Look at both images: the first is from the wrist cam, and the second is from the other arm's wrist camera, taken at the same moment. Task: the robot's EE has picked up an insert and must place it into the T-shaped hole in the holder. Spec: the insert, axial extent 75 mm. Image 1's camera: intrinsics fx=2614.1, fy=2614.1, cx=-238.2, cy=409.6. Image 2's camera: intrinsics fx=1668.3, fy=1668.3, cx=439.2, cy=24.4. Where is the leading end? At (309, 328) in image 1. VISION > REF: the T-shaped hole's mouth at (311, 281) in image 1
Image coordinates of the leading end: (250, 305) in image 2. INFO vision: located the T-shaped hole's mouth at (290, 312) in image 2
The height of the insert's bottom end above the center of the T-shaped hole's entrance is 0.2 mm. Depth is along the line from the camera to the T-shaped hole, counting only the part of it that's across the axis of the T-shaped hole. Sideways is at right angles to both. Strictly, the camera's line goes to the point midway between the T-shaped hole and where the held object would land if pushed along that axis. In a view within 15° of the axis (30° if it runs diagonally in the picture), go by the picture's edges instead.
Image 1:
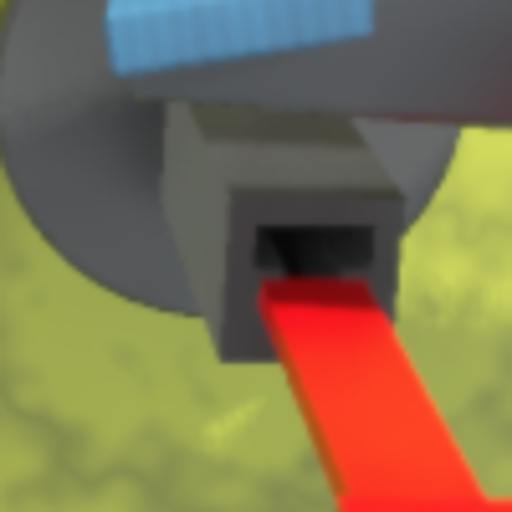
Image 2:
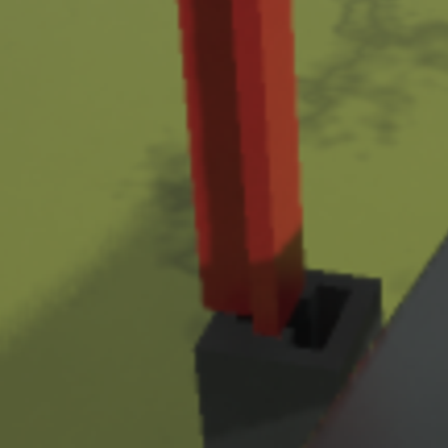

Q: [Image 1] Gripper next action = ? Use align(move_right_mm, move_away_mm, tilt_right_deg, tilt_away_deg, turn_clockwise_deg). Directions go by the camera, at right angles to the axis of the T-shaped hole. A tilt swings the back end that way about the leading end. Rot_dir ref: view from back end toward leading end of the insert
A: align(1.8, -3.5, 0, 1, 1)
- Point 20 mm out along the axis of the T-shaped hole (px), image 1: (351, 360)
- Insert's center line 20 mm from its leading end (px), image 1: (346, 410)
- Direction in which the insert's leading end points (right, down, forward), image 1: [0.06, -0.33, 0.94]
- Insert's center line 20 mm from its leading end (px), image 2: (238, 123)
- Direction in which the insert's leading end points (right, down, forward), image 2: [0.00, 0.89, 0.46]
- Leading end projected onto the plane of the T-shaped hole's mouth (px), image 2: (250, 307)
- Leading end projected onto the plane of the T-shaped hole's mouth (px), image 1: (309, 327)
